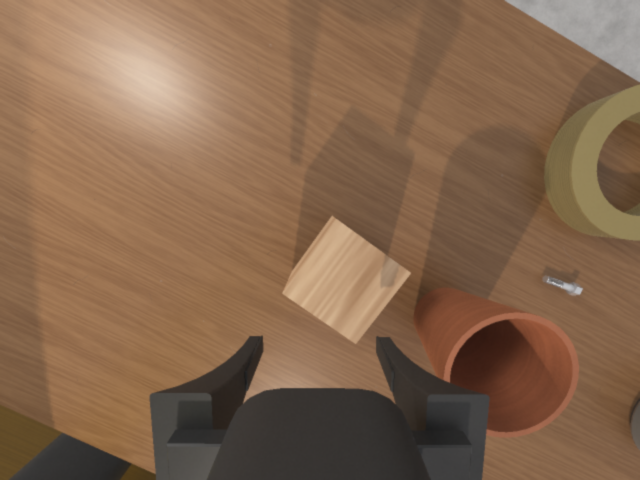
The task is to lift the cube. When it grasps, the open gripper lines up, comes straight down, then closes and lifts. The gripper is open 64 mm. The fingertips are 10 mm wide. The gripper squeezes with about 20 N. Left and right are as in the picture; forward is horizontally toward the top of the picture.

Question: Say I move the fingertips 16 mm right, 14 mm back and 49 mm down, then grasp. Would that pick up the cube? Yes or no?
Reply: No

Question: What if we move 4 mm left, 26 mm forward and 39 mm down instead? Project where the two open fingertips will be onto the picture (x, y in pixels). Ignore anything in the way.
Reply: (268, 280) and (359, 280)

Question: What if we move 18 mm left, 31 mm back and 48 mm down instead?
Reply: (254, 350) and (338, 350)

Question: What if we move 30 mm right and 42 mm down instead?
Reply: (317, 313) and (405, 314)

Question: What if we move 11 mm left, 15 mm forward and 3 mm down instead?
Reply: (244, 316) and (356, 316)
